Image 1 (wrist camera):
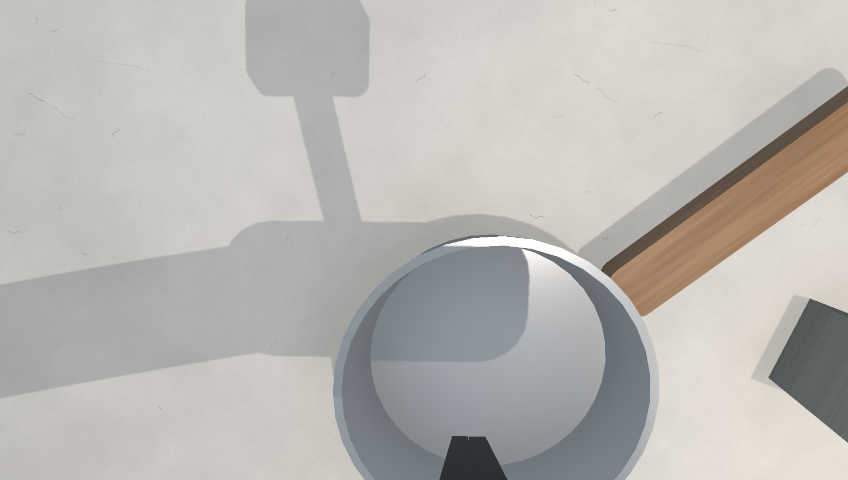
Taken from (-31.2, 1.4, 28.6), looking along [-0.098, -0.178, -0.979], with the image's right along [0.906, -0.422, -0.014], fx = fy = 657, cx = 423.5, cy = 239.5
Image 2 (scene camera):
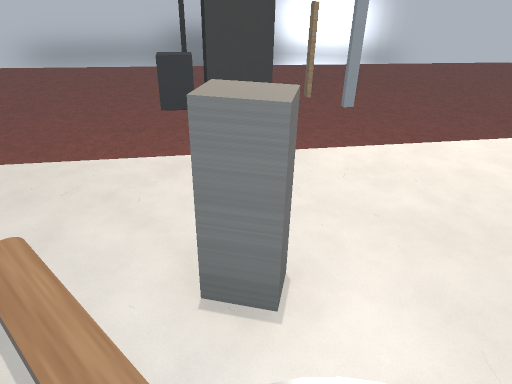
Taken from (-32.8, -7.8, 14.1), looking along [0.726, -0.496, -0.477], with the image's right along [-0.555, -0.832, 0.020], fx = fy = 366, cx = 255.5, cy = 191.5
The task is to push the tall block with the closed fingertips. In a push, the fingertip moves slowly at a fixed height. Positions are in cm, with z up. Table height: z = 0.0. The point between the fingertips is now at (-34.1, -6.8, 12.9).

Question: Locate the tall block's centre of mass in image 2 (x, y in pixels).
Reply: (246, 201)
